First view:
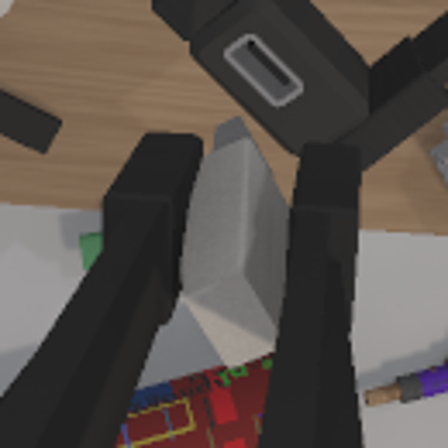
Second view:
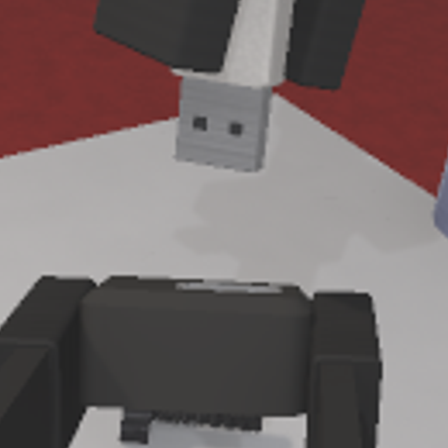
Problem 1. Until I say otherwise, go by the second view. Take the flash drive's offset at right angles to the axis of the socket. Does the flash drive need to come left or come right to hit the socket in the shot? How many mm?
Right, 2 mm
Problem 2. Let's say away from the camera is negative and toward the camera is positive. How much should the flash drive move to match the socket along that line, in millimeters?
+5 mm
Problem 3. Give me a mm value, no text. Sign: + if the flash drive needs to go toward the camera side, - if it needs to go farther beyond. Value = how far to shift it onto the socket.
5
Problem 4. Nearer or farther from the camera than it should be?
farther
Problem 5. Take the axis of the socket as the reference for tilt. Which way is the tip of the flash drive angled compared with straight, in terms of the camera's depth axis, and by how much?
Away from the camera, 9.0°
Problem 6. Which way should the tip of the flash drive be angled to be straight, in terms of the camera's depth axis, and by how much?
Toward the camera, 9.0°
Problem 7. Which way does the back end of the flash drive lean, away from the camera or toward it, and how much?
Toward the camera, 9.0 degrees.
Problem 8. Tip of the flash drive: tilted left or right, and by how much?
Left by 3.7°
